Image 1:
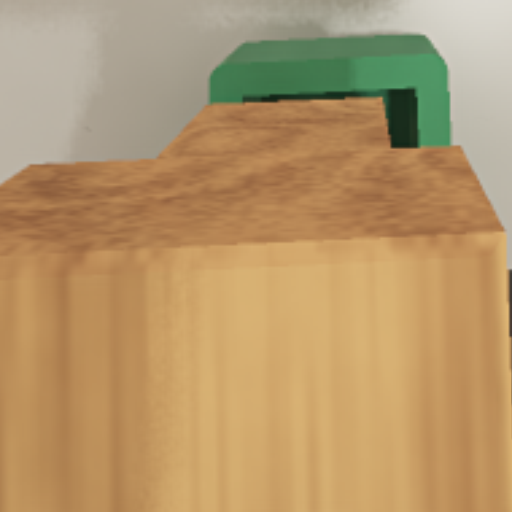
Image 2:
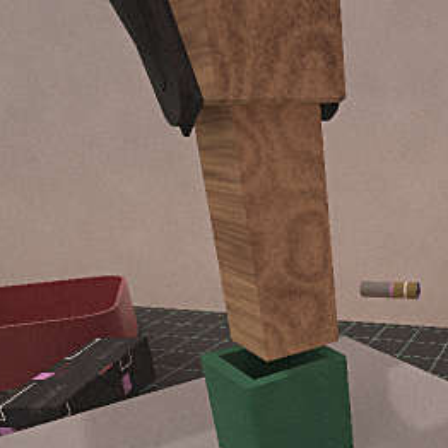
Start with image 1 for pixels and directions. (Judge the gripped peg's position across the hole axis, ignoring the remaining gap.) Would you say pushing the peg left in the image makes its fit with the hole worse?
Yes
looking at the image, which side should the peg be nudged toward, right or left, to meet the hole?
right
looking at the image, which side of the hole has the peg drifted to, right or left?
left
